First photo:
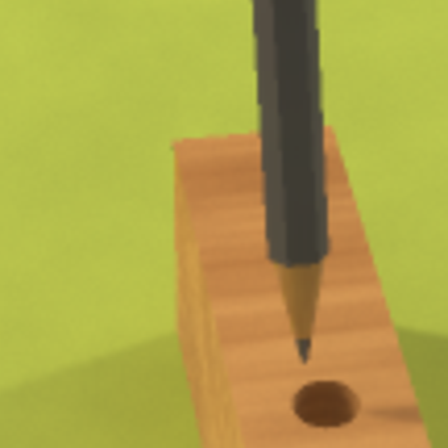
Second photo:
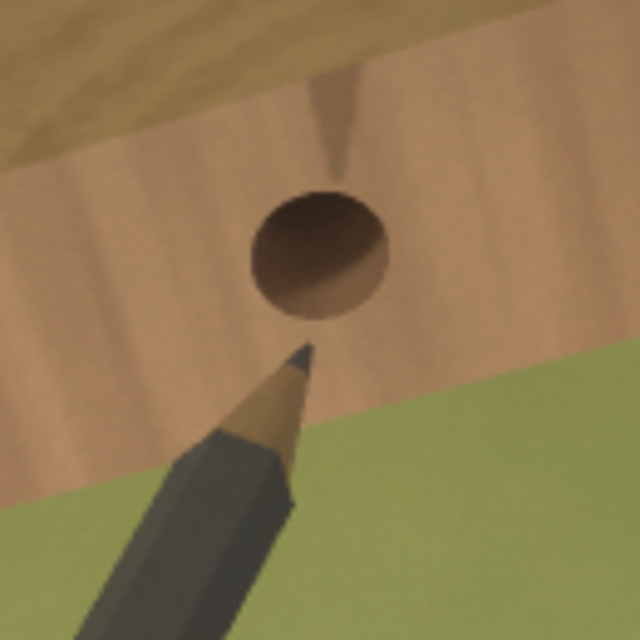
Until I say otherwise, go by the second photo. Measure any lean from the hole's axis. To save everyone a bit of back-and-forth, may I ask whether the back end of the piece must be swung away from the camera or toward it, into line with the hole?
Toward
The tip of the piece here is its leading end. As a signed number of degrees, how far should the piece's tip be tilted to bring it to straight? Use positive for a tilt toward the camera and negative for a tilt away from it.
-5°
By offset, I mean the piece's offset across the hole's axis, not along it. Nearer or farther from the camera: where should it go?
nearer
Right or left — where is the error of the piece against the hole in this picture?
Left
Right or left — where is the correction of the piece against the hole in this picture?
Right
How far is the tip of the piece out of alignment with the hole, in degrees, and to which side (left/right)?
19 degrees, right
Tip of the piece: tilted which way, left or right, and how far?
19° to the right
